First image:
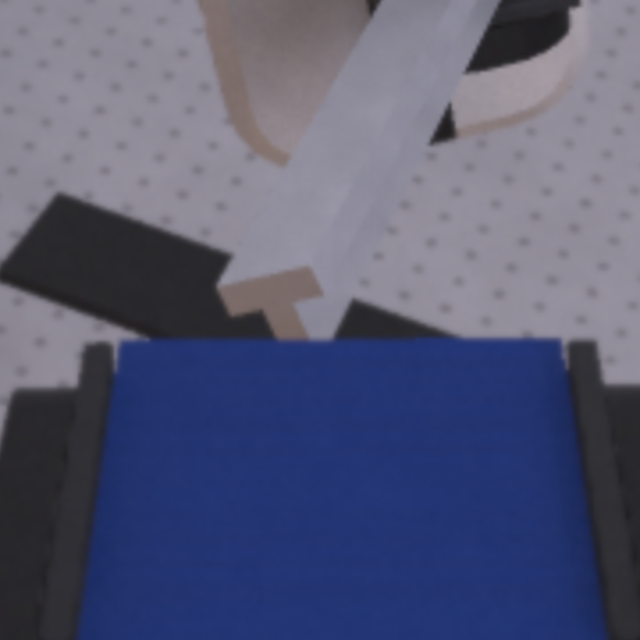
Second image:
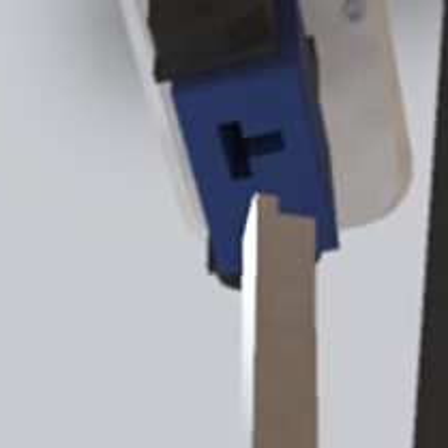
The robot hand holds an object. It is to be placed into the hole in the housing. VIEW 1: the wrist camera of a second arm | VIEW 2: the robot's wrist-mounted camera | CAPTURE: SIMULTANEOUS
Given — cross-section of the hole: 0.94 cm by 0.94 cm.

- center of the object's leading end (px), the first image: [284, 320]
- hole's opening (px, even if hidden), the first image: [276, 456]
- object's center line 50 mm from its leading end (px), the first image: [434, 36]
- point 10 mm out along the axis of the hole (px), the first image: [278, 384]
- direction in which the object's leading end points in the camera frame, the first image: [-0.29, 0.59, -0.75]
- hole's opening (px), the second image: [253, 146]
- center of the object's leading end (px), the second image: [281, 221]
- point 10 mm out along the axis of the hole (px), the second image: [254, 175]
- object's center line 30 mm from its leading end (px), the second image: [281, 388]
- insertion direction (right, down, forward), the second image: [0.01, -0.65, 0.76]
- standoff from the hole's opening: 26.1 mm
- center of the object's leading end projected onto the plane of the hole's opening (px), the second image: [278, 142]
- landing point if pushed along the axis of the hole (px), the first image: [278, 499]
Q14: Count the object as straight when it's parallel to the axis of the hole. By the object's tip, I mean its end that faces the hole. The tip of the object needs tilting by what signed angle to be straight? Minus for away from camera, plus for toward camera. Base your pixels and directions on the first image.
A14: +6°
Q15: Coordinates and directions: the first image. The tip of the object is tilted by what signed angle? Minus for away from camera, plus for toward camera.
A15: -6°
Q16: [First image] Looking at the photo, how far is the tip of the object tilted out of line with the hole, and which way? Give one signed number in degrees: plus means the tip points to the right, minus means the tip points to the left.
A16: -16°
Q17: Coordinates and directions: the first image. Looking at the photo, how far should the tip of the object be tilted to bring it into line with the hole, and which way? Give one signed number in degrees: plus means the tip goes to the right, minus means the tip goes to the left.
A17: 16°
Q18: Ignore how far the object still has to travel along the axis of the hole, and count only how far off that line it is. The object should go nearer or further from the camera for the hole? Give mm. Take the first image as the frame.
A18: Nearer, 3.8 mm.
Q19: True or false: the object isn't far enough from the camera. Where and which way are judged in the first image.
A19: False
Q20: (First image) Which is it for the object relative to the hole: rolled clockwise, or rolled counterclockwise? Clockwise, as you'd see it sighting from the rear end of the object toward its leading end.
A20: clockwise
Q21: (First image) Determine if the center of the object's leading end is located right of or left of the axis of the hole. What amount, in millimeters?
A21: right, 0.3 mm
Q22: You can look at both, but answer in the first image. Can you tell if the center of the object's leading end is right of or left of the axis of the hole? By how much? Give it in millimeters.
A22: right, 0.3 mm
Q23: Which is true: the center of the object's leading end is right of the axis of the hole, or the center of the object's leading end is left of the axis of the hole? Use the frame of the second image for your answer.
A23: right
